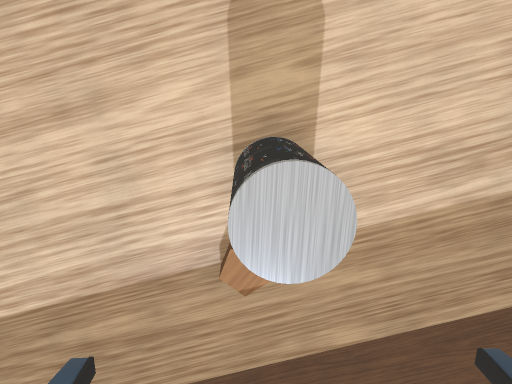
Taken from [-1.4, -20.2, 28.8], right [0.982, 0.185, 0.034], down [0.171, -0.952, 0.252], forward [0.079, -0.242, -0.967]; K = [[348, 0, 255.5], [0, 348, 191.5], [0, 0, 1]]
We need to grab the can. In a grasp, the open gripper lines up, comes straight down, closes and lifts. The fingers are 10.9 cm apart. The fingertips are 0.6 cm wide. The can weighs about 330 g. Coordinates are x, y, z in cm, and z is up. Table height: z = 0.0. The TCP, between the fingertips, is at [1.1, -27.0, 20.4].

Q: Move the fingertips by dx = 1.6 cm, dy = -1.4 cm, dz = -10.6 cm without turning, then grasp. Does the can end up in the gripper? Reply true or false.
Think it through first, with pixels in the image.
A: Open fingertips: [194, 256] and [377, 253]
Their height above the table: 9.8 cm
Way in: clear.
The fingers overlap it by 2.4 cm from their tips.
They meet a corner or a slope.
That's too steep for friction to hold.
Answer: false
